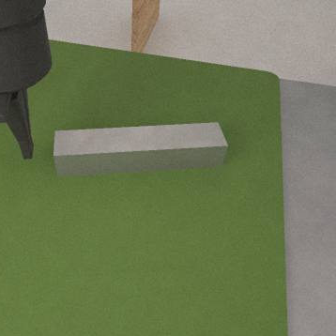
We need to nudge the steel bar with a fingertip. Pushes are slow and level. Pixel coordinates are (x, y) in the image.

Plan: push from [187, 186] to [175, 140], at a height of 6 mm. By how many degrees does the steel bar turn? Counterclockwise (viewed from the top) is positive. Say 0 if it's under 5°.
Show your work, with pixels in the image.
In the image, it goes mostly up.
The center of mass is at [139, 148]. Projected to the push's height, it's at [139, 154].
The push's line passes right of the center of mass.
Pushing up, right of the center of mass, turns it counterclockwise.
Answer: 28
